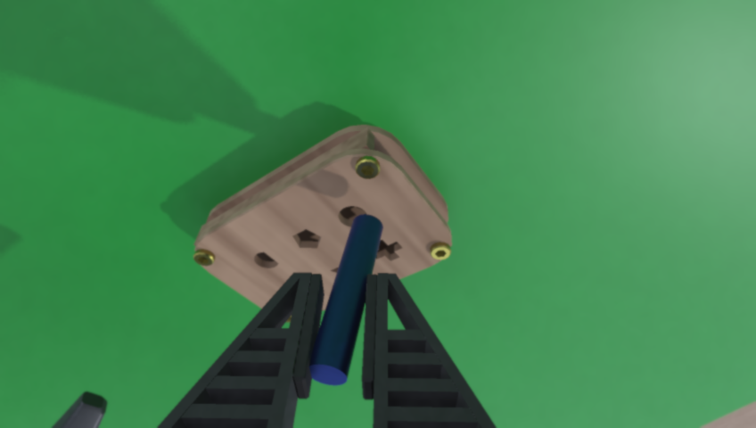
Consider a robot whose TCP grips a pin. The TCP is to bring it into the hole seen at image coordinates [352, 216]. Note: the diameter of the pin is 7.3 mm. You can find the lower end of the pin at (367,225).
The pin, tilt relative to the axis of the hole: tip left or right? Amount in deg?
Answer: 9 deg right

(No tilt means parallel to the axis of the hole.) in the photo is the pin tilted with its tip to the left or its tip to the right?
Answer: right

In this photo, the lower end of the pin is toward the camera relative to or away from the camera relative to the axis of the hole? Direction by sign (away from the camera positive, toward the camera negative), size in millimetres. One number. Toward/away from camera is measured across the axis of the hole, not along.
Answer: -6.4

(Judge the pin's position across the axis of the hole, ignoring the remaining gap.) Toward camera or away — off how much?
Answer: 6.4 mm toward the camera.

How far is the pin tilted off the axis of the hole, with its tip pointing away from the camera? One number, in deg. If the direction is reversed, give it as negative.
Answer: -1
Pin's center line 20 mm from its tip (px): (348,294)
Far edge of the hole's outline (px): (352,227)
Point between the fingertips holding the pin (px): (345,283)
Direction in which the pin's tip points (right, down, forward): [0.17, -0.68, 0.72]
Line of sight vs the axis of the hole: 44 deg
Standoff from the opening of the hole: 9.3 mm
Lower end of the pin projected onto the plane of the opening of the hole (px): (369,199)
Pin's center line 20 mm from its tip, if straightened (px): (364,295)
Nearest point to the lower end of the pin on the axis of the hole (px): (350,242)
